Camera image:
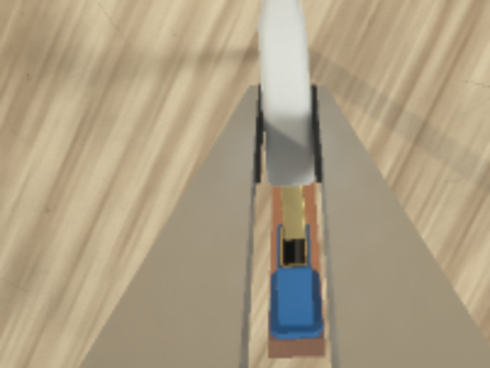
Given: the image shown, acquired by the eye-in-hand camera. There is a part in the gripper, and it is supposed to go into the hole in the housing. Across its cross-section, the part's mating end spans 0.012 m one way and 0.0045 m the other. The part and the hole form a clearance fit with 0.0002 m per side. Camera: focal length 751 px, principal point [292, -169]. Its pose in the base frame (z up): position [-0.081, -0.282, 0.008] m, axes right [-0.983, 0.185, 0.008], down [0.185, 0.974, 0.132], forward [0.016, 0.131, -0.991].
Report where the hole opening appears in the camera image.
[293, 245]
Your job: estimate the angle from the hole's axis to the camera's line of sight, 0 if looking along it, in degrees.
54
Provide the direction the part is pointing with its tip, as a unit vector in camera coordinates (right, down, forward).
[0.06, 1.00, -0.02]
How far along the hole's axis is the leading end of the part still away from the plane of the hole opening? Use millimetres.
8.1 mm
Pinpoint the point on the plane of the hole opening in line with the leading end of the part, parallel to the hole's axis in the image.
[296, 260]
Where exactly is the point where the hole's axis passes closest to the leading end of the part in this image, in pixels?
[292, 210]
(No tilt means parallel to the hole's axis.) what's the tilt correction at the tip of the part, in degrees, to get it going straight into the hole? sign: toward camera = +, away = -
-9°
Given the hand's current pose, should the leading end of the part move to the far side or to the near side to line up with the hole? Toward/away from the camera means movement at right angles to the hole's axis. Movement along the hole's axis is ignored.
far side
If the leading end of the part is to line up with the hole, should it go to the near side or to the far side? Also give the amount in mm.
4.7 mm to the far side
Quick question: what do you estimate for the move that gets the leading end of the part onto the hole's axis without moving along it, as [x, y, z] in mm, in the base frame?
[0.5, -0.1, -4.7]
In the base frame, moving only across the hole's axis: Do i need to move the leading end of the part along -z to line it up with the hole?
yes
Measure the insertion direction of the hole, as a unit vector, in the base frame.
[0.15, 0.99, 0.00]
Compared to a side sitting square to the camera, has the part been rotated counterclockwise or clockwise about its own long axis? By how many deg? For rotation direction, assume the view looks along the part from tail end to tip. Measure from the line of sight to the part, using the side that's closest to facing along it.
2° clockwise
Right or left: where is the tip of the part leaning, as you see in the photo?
right
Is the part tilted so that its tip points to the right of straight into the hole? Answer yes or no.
yes
